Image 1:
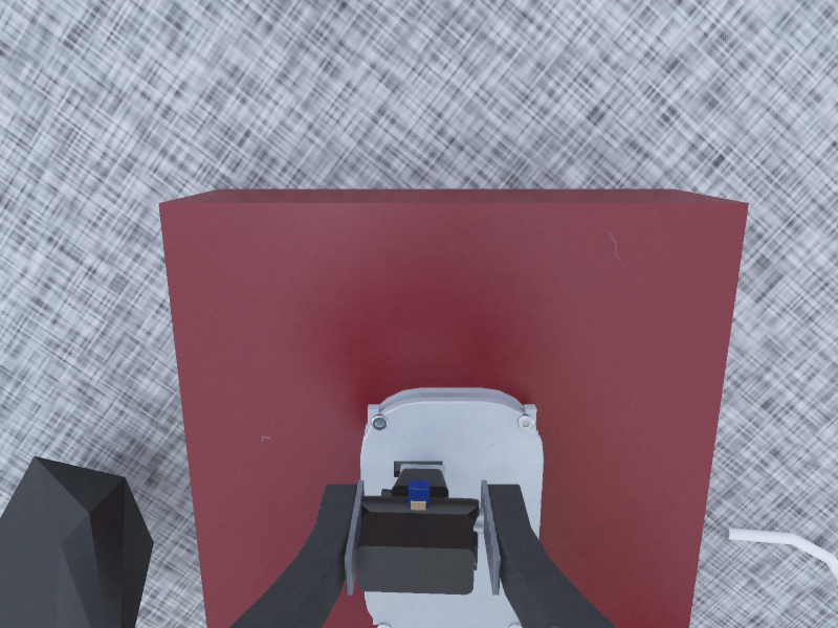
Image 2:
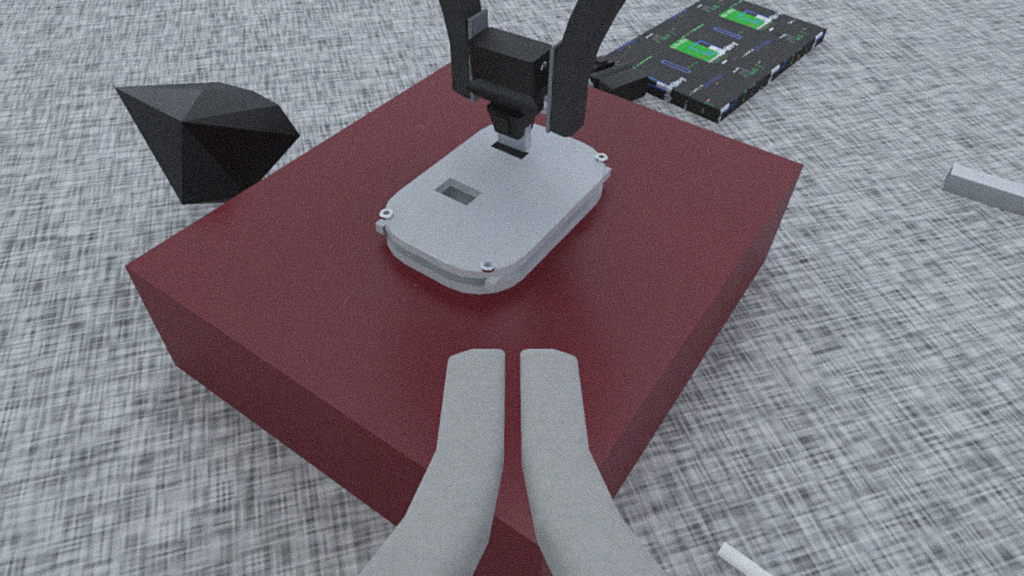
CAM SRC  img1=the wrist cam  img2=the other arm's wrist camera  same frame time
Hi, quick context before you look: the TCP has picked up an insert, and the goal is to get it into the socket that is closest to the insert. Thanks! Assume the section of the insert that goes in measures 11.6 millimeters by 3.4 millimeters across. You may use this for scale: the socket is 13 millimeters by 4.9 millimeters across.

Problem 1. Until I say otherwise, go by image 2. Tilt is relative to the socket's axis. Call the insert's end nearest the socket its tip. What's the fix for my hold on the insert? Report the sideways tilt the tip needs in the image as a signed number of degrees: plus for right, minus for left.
-4°

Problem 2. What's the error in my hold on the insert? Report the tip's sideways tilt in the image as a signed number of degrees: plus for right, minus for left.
4°

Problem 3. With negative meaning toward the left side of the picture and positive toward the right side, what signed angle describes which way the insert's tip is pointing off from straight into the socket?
+4°

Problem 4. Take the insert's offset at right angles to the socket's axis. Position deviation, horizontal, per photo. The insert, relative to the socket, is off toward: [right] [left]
Right

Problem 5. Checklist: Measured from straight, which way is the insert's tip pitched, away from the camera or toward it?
The tip is pitched 2° away from the camera.
